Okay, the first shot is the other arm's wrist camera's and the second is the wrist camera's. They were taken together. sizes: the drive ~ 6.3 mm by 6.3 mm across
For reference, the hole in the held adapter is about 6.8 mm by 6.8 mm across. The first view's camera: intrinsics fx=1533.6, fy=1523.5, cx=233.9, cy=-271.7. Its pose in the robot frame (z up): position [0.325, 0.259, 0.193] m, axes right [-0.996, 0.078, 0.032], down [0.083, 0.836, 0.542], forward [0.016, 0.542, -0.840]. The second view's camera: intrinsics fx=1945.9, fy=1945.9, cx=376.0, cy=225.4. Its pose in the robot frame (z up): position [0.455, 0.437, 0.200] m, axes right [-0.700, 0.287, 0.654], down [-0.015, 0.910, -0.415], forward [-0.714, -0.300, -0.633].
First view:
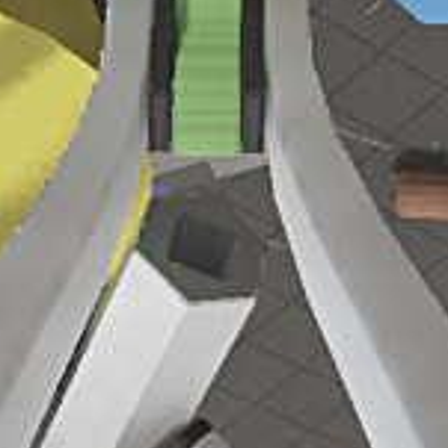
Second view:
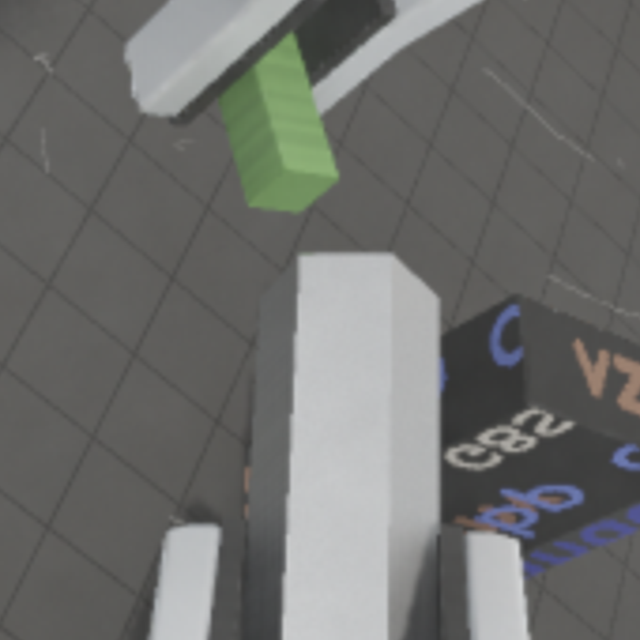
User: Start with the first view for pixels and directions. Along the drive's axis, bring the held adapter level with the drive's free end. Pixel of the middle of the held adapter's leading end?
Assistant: [204, 156]

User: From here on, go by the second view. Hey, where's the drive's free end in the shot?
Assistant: [293, 191]

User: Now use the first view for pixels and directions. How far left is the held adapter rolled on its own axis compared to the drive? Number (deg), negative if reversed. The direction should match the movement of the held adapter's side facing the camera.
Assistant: 10

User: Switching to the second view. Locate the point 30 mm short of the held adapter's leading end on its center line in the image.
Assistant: [340, 619]

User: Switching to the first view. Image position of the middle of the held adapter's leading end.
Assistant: [202, 246]

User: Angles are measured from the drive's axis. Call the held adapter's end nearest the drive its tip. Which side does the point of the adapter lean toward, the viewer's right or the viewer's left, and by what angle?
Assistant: The viewer's right, 18°

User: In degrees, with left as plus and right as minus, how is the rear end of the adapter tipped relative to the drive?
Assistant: +18°

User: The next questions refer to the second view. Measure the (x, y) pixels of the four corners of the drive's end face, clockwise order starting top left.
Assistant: [245, 205], [286, 169], [340, 177], [299, 212]

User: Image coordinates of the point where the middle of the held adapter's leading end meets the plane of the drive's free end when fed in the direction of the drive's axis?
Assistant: [312, 173]

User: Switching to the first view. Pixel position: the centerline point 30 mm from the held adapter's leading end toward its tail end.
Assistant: [117, 412]

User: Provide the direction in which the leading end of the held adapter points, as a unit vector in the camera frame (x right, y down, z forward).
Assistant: [0.33, -0.80, -0.50]

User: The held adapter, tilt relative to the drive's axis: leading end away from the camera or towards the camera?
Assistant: towards

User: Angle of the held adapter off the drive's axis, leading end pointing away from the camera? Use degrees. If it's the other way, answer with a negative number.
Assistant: -4

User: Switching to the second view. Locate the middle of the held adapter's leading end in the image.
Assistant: [349, 295]

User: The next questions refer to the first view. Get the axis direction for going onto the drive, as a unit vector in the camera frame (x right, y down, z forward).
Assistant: [0.02, -0.89, -0.46]

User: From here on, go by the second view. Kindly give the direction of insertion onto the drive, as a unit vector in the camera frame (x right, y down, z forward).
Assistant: [-0.27, -0.86, 0.43]

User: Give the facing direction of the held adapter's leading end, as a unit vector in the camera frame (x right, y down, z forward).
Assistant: [0.02, -0.82, 0.57]

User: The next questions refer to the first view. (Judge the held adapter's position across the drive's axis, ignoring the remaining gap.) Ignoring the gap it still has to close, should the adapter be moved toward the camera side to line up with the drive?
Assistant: No

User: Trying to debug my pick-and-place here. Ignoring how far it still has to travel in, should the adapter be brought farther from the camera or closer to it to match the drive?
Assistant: Farther

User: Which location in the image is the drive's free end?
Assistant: [206, 134]

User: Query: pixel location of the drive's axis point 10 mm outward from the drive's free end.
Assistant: [205, 206]
